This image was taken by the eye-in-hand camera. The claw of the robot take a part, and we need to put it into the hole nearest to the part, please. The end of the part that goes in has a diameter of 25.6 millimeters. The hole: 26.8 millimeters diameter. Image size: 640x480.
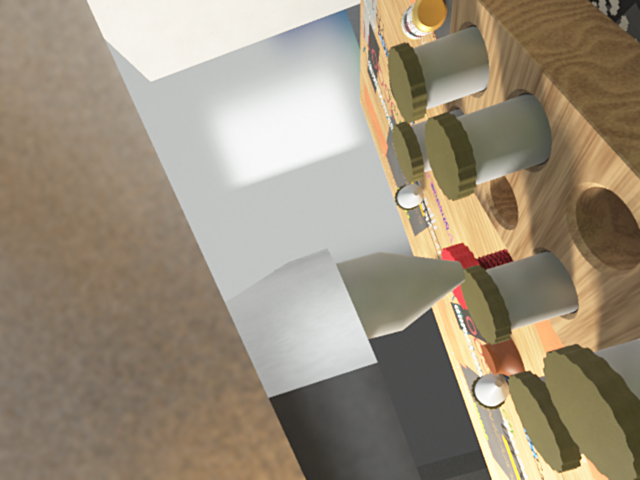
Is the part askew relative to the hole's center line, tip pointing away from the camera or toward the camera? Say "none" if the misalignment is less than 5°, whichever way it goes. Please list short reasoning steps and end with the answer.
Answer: If it were straight, the part would be seen about 76° from end-on
It's seen about 74° from end-on
Its back end leans 76 - 74 = 2° toward the camera, so its tip points away from the camera
=> none
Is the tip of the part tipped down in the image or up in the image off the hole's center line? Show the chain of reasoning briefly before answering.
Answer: Tip at (461, 271)
30 mm back along its center line: (368, 295)
If it were straight, that would be at (369, 299)
The difference has a component of 4.0 px up in the image
At about 3.17 px/mm, that's 4.0 / 3.17 = 1.3 mm
Its back end leans asin(1.3 / 30) = 2° that way, so its tip points down in the image
=> Down
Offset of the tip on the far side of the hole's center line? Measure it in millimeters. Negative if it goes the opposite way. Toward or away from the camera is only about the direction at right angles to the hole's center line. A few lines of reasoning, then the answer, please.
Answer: Tip at (461, 271), hole at (599, 230)
Gap along the axis ≈ 42.9 mm
Pushed straight in, it lands at (597, 228)
Its miss has a component of 1.5 px away from the camera
Scale that way ≈ 2.1 px/mm
Offset = 1.5 / 2.1 = 0.7 mm
=> 0.7
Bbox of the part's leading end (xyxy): [456, 261, 465, 280]
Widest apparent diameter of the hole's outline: 91 px
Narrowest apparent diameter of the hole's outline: 56 px
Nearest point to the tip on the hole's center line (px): (462, 273)
